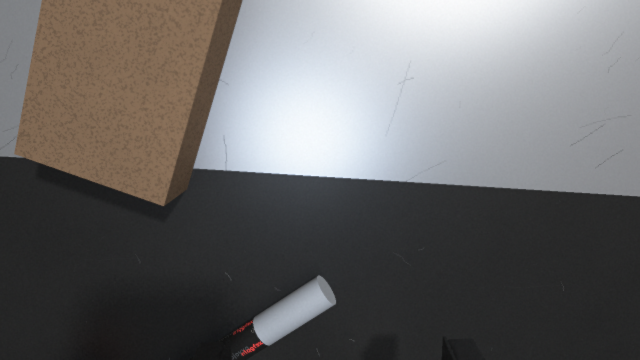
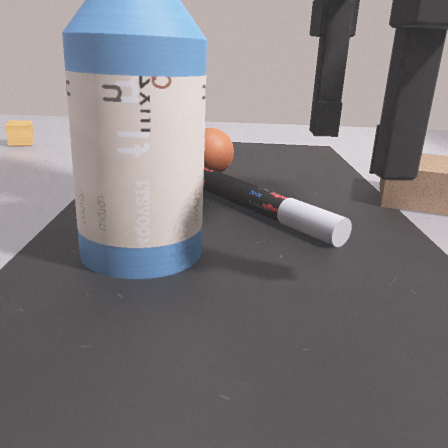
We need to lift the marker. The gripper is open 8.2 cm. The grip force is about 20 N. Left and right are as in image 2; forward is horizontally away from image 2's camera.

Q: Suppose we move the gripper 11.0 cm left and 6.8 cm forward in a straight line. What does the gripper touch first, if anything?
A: The bottle
